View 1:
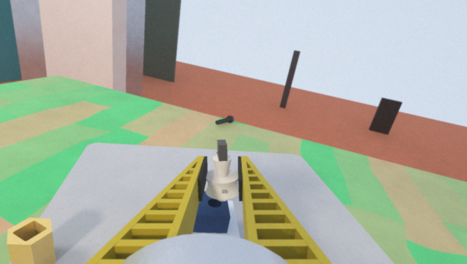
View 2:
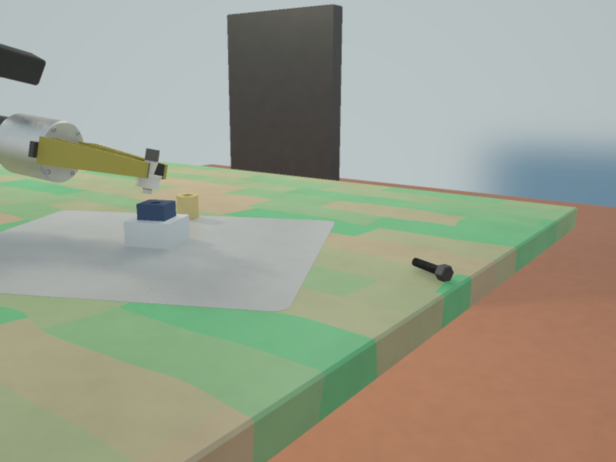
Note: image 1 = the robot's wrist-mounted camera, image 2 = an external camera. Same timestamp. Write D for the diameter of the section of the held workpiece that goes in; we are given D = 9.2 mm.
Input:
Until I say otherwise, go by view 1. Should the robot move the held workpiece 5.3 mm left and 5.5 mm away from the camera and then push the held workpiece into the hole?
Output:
Not yet. Swing the held workpiece's back end 10° right and 6° towards the camera, pivoting on its tip. Then make that move, and guide it straight in.
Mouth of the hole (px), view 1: (214, 202)
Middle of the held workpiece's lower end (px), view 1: (222, 198)
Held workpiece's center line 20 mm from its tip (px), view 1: (222, 173)
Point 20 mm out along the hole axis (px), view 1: (218, 181)
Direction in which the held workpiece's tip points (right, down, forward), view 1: [0.00, 0.96, 0.28]
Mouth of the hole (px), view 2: (155, 202)
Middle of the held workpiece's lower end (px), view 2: (146, 193)
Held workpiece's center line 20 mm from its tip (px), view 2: (149, 173)
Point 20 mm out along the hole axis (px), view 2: (154, 182)
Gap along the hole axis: 9.7 mm
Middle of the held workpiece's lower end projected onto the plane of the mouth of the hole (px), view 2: (147, 203)
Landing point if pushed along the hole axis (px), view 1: (220, 208)
